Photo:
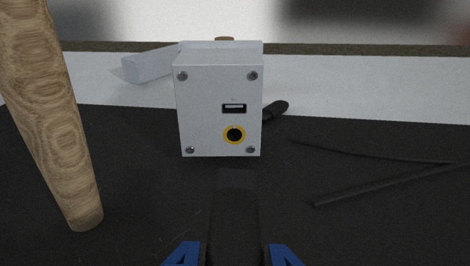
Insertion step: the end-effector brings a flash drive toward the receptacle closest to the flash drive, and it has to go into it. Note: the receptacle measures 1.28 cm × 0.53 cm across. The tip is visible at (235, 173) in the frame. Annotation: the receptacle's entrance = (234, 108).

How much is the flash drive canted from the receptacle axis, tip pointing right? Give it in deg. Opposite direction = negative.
1
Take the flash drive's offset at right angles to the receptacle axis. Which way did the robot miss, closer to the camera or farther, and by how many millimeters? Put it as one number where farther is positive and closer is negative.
-2.5 mm
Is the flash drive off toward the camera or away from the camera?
toward the camera
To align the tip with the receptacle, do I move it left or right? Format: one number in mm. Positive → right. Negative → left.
-0.1
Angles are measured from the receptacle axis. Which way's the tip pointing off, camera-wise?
Toward the camera.
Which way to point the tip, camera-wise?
Away from the camera.
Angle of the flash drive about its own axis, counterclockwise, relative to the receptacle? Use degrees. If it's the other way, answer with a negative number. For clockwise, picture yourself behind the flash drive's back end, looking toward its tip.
-4
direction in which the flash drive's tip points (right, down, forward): [0.02, -0.52, 0.85]
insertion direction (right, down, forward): [-0.01, -0.49, 0.87]
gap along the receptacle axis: 59.8 mm
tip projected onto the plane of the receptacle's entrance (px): (234, 104)
